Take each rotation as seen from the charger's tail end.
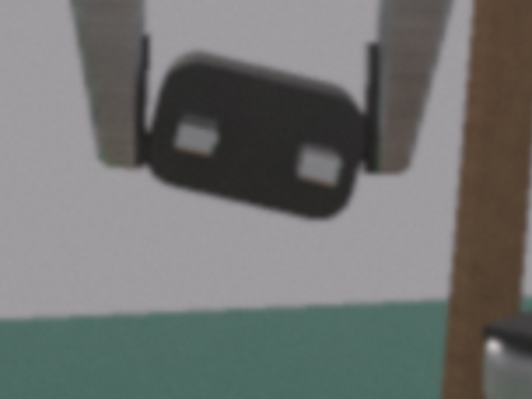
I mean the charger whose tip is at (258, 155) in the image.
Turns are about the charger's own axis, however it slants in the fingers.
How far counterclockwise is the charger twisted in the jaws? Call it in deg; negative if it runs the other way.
+12
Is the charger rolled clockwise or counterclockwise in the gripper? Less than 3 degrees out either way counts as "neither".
counterclockwise
